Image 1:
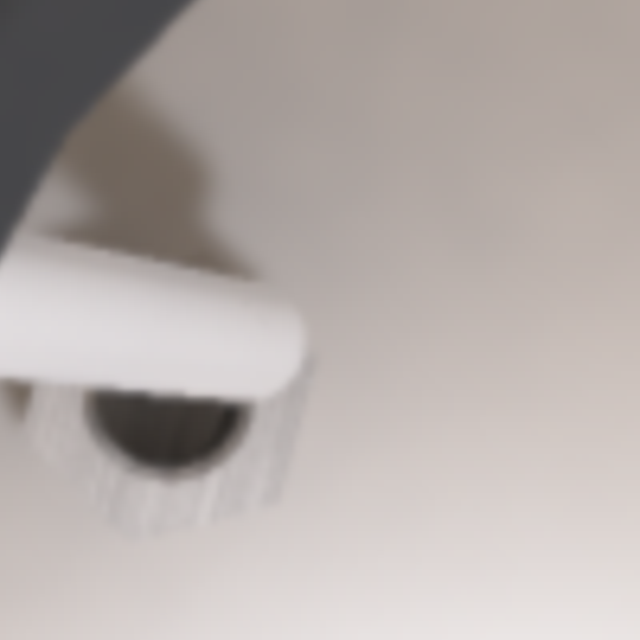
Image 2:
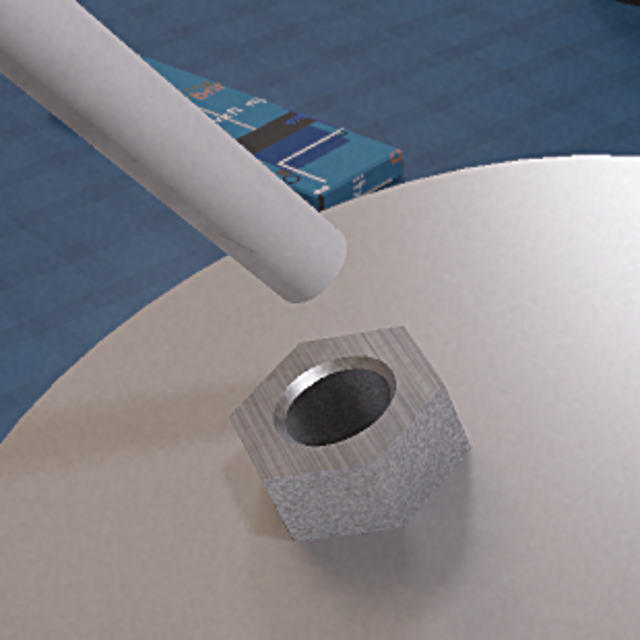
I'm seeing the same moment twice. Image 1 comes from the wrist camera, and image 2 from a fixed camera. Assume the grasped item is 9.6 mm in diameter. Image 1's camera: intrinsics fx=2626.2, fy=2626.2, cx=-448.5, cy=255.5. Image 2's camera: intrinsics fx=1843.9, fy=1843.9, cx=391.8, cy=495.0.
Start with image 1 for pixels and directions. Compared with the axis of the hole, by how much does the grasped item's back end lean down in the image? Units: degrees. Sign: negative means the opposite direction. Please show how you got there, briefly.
Tip at (246, 341)
30 mm back along its center line: (111, 320)
If it were straight, that would be at (273, 330)
The difference has a component of 11.4 px up in the image
At about 14.24 px/mm, that's 11.4 / 14.24 = 0.8 mm
Its back end leans asin(0.8 / 30) = 2° that way, so its tip points down in the image
Answer: -2
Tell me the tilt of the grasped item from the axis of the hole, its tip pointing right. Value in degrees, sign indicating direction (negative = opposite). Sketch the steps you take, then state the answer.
Tip at (246, 341)
30 mm back along its center line: (111, 320)
If it were straight, that would be at (273, 330)
The difference has a component of 160.0 px left
At about 14.64 px/mm, that's 160.0 / 14.64 = 10.9 mm
Its back end leans asin(10.9 / 30) = 21° that way, so its tip points right
Answer: 21
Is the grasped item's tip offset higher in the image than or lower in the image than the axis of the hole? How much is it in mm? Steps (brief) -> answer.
Tip at (246, 341), hole at (167, 397)
Gap along the axis ≈ 13.3 mm
Pushed straight in, it lands at (236, 345)
Its miss has a component of 51.9 px up in the image
Scale that way ≈ 11.68 px/mm
Offset = 51.9 / 11.68 = 4.4 mm
Answer: higher, 4.4 mm
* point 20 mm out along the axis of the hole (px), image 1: (175, 396)
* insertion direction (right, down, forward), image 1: [0.20, 0.06, 0.98]
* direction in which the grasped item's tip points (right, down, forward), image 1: [0.54, 0.08, 0.84]
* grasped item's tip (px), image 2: (311, 265)
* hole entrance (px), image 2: (334, 400)
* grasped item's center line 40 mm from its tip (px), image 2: (46, 43)
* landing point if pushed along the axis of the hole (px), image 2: (352, 355)
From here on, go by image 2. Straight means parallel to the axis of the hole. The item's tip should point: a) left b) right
a
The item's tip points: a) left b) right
b
